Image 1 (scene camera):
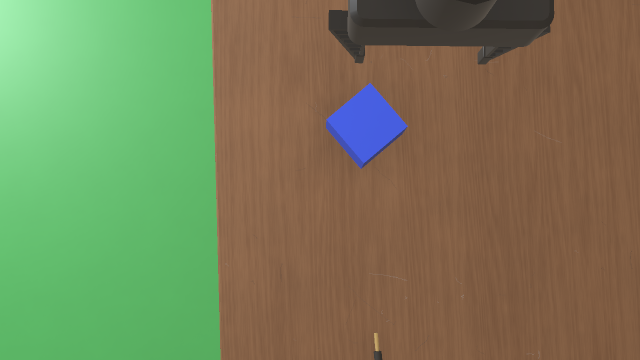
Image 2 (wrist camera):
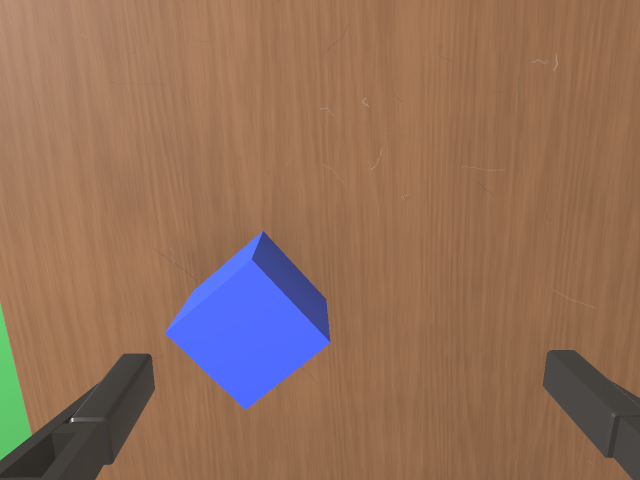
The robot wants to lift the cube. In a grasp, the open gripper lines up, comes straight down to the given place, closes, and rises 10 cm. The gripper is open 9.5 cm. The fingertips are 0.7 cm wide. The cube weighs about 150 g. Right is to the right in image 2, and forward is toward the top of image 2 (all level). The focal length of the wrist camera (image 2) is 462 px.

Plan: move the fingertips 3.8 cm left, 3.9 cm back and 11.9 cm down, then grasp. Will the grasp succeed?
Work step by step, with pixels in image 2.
Open fingertips: [161, 318] and [347, 317]
Their height above the table: 3.4 cm
Way in: clear.
The fingers overlap it by 2.1 cm from their tips.
Width at the pads: 7.6 cm
Once gripped, the pads press on it head-on.
Weight: about 150 g
Center of mass: [254, 314], 0.2 cm horizontally from the middle of where it's gripped
The pads can hold that.
Answer: Yes

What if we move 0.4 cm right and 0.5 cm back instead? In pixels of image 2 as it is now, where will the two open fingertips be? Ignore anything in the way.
[171, 392] and [556, 388]

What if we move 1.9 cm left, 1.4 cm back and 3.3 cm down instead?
[129, 359] and [428, 356]

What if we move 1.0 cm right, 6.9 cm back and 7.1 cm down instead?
[245, 428] and [466, 426]

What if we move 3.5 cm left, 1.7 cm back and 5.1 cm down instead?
[105, 340] and [371, 338]

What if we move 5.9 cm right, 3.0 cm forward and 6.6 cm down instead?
[366, 200] and [622, 200]

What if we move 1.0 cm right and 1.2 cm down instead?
[205, 348] and [558, 345]

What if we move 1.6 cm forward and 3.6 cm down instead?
[187, 264] and [493, 262]
